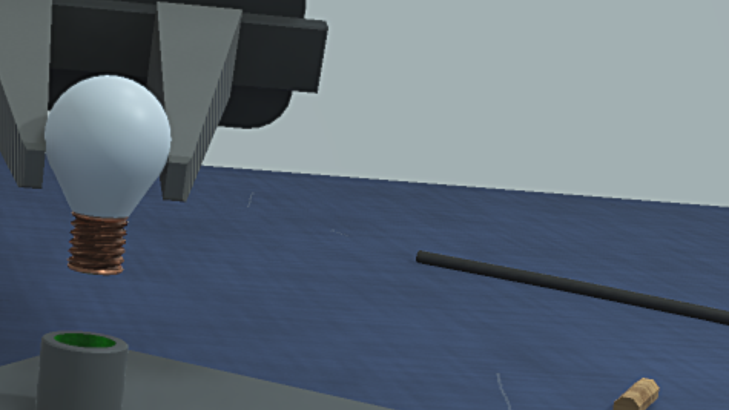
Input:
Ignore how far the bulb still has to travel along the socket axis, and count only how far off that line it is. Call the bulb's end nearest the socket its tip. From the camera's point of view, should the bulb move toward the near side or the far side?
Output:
Toward the far side.
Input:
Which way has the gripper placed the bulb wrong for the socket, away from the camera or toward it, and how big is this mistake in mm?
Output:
Toward the camera, 5 mm.
